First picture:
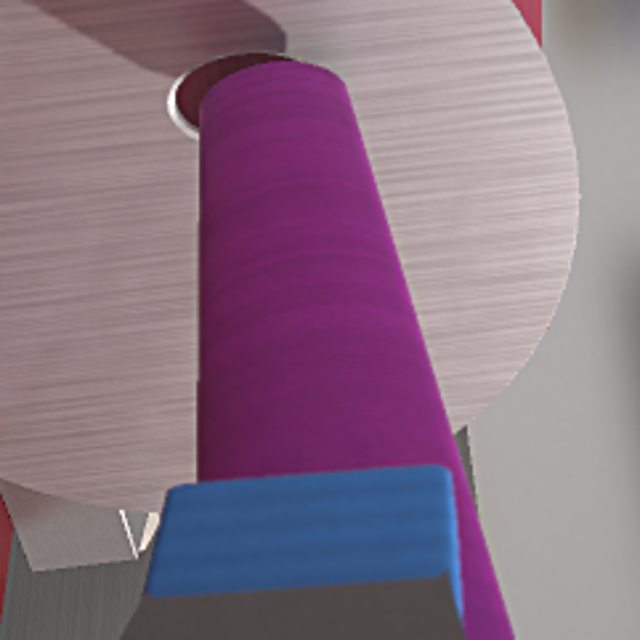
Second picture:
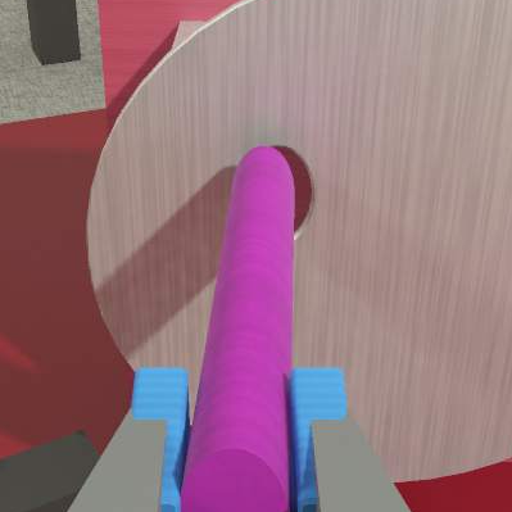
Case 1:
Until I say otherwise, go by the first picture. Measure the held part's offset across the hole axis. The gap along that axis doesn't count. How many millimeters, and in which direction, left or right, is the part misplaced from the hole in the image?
3.4 mm, right
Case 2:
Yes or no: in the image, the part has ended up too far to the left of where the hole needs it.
No
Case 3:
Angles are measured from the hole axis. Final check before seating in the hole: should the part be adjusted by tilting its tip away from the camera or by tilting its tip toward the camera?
It should be adjusted by tilting its tip 2° toward the camera.
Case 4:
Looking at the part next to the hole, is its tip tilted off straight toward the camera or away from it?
Its tip is tilted off away from the camera.
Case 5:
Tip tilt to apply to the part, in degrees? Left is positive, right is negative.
-7°
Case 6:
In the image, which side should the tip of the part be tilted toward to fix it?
Right
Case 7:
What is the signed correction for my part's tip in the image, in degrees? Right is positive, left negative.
7°
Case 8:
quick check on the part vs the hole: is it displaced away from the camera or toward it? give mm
toward the camera, 3.8 mm
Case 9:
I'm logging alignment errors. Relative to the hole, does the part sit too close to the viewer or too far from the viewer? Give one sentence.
It sits too close to the viewer.
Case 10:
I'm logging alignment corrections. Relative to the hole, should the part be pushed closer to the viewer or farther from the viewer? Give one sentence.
It should be pushed farther from the viewer.
